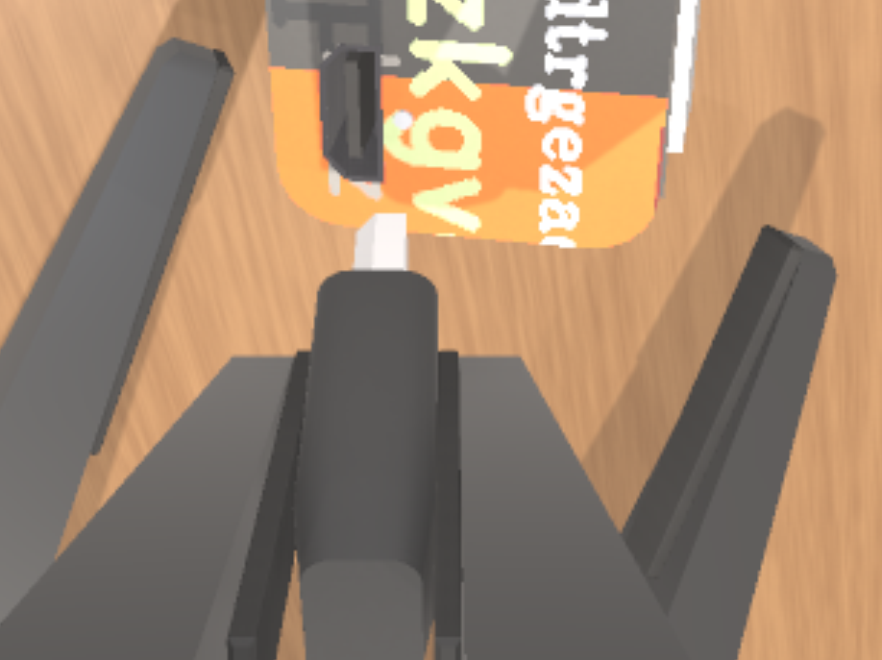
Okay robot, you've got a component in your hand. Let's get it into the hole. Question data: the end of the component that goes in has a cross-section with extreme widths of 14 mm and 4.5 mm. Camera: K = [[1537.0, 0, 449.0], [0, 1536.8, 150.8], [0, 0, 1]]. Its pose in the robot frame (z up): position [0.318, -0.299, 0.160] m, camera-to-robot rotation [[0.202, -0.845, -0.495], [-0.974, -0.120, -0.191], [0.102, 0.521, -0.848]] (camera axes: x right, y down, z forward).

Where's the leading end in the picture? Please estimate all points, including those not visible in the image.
(383, 273)

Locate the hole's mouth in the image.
(351, 114)

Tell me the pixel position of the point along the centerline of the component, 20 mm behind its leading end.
(374, 429)

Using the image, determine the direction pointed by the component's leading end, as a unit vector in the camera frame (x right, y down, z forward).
[0.00, -0.56, 0.83]

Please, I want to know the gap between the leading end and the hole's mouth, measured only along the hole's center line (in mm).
20.1

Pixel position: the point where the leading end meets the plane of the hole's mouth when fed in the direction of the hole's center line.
(422, 158)

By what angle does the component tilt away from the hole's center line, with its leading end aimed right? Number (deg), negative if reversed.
-9

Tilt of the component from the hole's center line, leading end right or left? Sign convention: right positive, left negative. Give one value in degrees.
-9

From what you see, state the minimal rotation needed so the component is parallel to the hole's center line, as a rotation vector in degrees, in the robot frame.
[-9, 0, -1]

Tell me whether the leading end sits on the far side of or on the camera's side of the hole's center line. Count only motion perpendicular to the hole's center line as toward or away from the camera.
far side

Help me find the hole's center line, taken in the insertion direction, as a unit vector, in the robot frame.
[0.05, -0.25, -0.97]

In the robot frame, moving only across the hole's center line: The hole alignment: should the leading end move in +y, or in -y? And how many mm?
7.7 mm +y

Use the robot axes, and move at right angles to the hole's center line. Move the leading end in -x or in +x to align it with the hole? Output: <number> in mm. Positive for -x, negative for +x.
-3.0

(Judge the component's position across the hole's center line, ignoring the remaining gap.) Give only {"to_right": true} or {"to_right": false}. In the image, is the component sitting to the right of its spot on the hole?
{"to_right": true}

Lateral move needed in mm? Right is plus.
-8.3 mm
